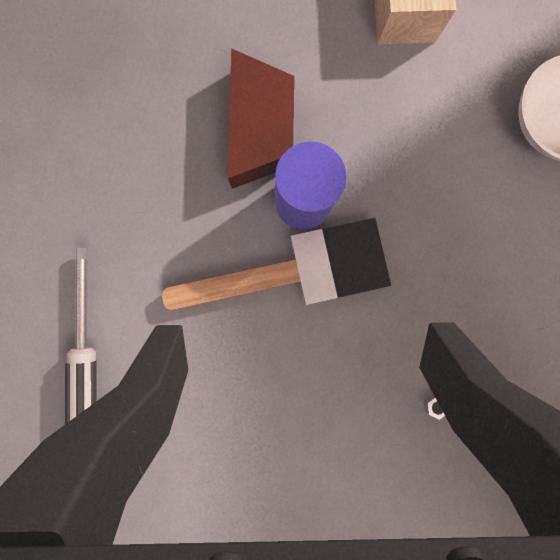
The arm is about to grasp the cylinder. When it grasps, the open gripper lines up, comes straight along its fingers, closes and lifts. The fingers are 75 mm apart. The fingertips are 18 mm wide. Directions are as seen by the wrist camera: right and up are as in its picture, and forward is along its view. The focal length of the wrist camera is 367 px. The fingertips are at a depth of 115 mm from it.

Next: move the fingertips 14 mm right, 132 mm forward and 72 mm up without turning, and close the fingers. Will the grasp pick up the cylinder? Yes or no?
No
